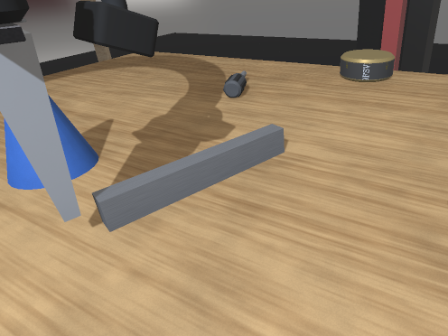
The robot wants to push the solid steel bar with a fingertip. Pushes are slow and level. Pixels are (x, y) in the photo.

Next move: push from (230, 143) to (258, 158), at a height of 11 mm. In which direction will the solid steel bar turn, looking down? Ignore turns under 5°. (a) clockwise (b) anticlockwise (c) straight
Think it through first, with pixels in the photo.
In the photo, it goes mostly right.
The center of mass is at (204, 169).
The push's line passes above the center of mass.
Pushing right, above the center of mass, turns it clockwise.
Answer: a
